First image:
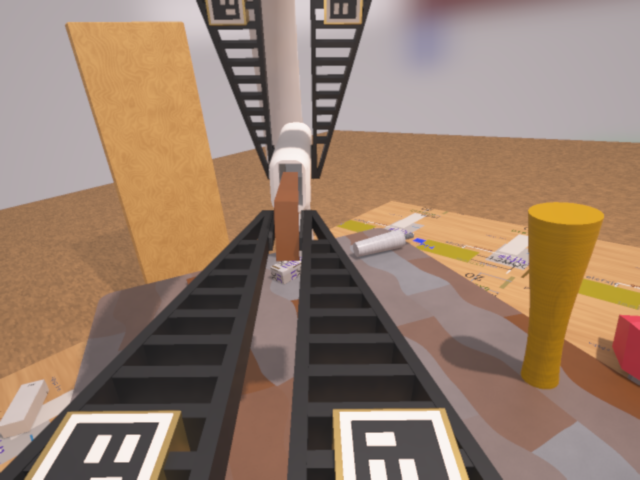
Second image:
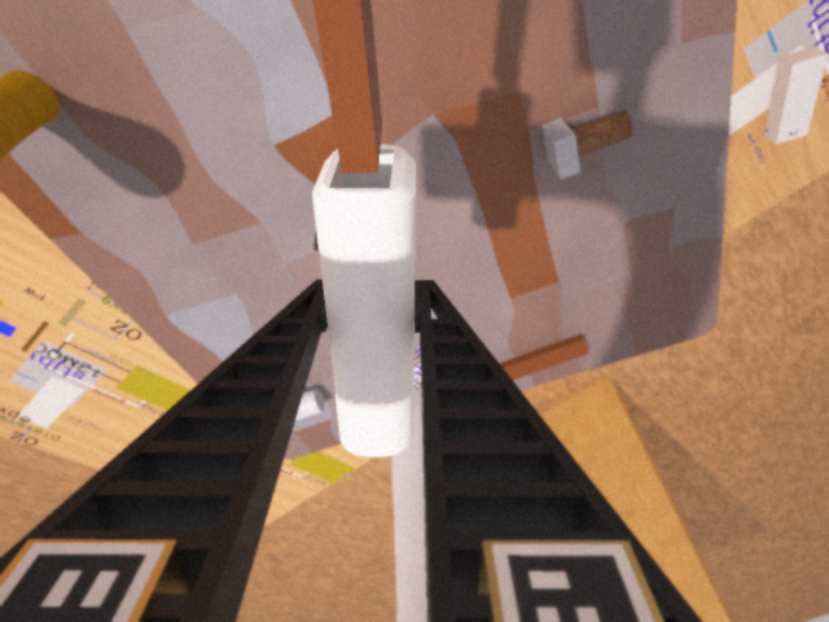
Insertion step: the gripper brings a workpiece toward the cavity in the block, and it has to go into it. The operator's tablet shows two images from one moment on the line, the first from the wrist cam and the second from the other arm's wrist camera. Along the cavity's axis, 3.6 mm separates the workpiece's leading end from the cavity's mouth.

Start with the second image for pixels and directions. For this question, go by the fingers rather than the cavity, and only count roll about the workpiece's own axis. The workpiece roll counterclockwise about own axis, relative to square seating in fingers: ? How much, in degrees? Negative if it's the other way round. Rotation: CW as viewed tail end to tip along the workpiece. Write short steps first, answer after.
Across its tip, its midline runs from [345, 148] to [380, 147]
Square in the fingers, that would run from [346, 148] to [380, 147]
So it's rolled about 0°
Answer: 0
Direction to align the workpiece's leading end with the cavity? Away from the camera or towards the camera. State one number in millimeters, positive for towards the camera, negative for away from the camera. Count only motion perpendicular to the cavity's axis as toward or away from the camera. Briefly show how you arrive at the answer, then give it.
The second image: tip at [363, 147], cavity at [364, 167]
The first image: tip at [291, 190], cavity at [290, 185]
Let g be the gap along the axis, d the offset away from the second image's camera, and s the offset to the right in the second image
s ≈ 0.0 mm
In the second image it looks 3.8 mm out along the axis: 0.94 g + 0.34 d = 3.8
In the first image it looks 2.5 mm out along the axis: 0.36 g + 0.9 d + 0.26 s = 2.5
Solving: g = 3.6 mm, d = 1.4 mm
Answer: +1.4
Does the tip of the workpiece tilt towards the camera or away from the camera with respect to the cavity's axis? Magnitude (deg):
12° away
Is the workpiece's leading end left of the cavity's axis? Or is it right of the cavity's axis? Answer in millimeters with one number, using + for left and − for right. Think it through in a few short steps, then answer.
Tip at [363, 147], cavity at [364, 167]
Gap along the axis ≈ 3.6 mm
Pushed straight in, it lands at [364, 164]
Its miss has a component of 0.1 px left
Scale that way ≈ 4.81 px/mm
Offset = 0.1 / 4.81 = 0.0 mm
Answer: 0.0
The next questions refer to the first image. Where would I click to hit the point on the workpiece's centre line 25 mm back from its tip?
[290, 199]
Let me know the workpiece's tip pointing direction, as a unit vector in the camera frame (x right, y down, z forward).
[-0.06, -0.27, 0.96]
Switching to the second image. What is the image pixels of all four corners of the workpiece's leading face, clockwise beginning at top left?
[349, 125], [382, 124], [378, 172], [341, 173]
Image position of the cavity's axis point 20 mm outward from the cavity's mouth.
[359, 61]
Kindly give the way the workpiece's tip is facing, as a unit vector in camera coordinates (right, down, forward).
[0.04, 0.66, 0.75]
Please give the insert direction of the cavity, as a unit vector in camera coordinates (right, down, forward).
[-0.01, 0.81, 0.58]
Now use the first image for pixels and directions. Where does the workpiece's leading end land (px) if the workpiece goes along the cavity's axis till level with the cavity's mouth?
[291, 188]
